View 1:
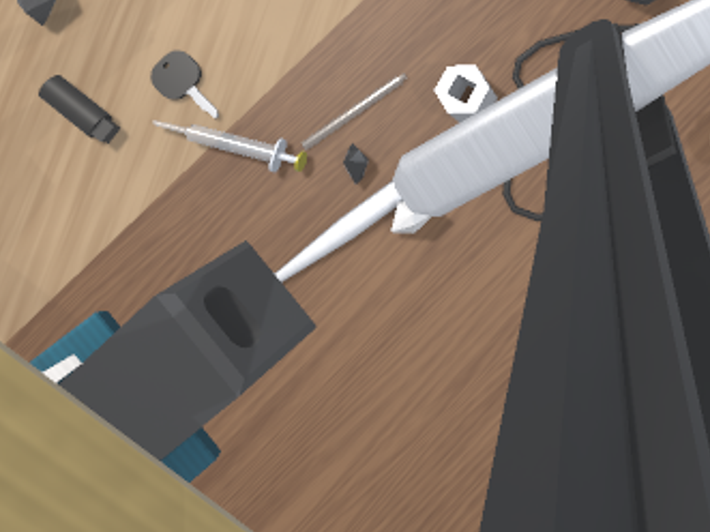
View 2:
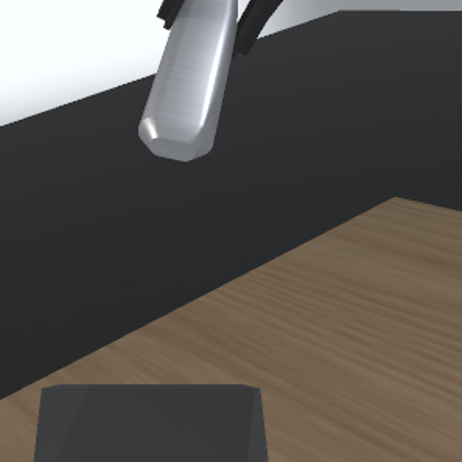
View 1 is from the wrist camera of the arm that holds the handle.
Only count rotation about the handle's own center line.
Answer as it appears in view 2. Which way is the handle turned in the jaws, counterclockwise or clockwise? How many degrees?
14.0 deg counterclockwise

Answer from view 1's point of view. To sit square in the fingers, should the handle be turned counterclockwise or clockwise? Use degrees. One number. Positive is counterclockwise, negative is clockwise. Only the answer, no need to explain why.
+14.0

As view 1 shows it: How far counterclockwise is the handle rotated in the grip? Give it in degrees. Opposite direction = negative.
-14.0

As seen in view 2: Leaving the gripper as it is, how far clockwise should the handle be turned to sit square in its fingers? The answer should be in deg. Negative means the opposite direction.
+14.0
